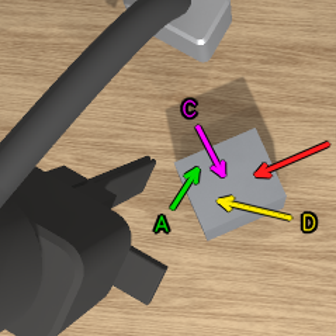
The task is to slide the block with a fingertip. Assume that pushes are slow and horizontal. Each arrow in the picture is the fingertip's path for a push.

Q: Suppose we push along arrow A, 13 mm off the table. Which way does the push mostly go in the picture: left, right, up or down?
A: up

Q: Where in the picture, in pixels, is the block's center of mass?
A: (230, 186)

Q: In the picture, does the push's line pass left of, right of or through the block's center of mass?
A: Left of it

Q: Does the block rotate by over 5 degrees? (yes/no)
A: yes
